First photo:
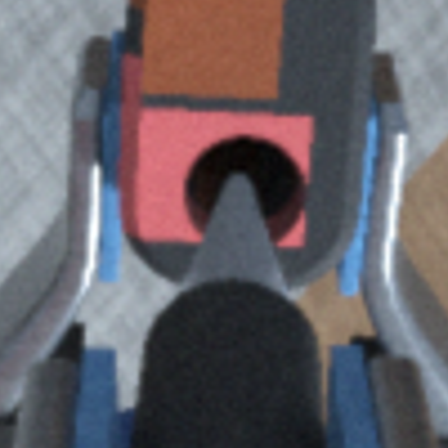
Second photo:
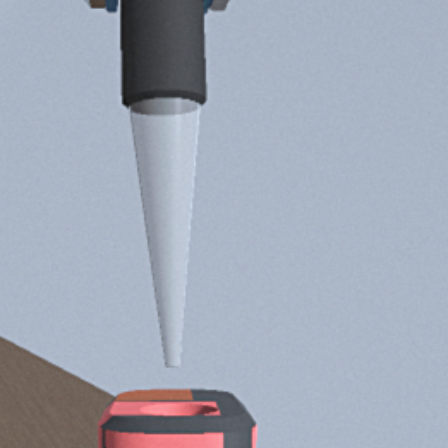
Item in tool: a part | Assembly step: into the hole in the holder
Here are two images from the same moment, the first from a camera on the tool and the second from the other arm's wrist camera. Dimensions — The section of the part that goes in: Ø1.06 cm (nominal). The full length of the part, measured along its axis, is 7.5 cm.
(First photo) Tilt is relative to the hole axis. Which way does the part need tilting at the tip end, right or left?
Left
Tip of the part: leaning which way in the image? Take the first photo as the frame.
Right
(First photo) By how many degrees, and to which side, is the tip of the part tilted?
1.9° to the right
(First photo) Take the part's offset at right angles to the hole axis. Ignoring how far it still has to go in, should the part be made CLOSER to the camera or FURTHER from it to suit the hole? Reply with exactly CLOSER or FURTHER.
FURTHER
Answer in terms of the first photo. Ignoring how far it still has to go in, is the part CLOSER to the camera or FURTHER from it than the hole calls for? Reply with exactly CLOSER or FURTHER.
CLOSER
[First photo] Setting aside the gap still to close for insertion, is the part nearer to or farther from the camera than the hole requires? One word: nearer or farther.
nearer
